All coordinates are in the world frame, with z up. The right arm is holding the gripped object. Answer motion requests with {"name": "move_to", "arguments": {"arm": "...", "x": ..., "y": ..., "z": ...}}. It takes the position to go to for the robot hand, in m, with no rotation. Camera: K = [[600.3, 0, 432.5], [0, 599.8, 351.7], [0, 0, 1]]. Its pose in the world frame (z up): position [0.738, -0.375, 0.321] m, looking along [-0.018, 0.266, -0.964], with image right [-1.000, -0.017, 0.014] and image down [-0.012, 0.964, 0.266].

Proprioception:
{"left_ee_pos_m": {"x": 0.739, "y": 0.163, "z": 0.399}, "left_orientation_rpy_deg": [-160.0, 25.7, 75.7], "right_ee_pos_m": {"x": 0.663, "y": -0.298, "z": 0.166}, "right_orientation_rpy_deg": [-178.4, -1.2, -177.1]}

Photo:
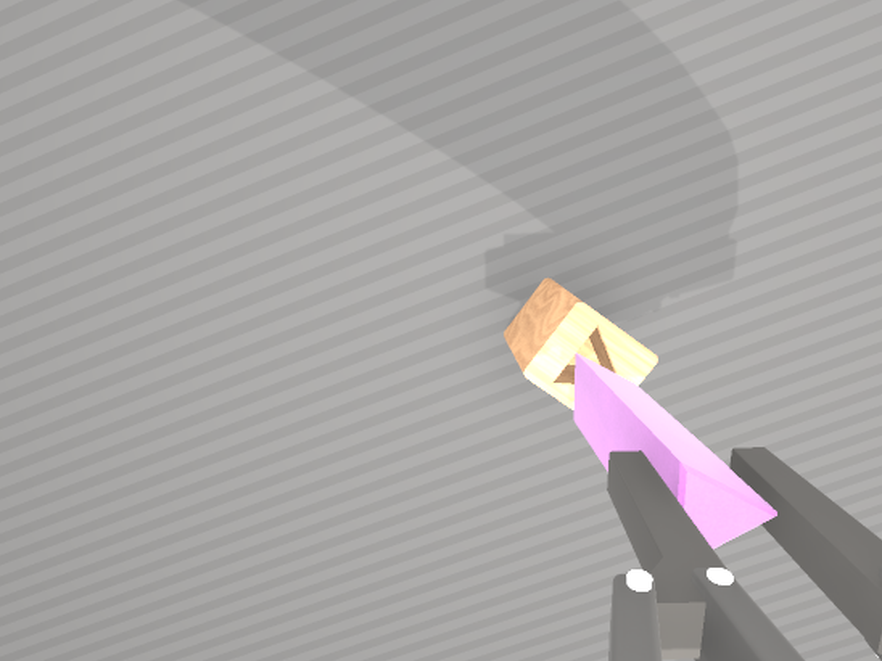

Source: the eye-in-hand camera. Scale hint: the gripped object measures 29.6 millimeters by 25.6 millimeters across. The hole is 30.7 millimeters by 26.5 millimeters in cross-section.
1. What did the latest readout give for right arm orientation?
[-178.4, -1.2, -177.1]
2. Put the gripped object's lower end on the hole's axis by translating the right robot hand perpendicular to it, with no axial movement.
{"name": "move_to", "arguments": {"arm": "right", "x": 0.661, "y": -0.302, "z": 0.166}}
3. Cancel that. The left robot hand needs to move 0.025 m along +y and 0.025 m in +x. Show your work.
Now at {"x": 0.739, "y": 0.163, "z": 0.399}
Move by {"x": 0.025, "y": 0.025, "z": 0.000}
x: 0.739 + 0.025 = 0.764
y: 0.163 + 0.025 = 0.188
z: 0.399 + 0.000 = 0.399
Final answer: {"name": "move_to", "arguments": {"arm": "left", "x": 0.764, "y": 0.188, "z": 0.399}}
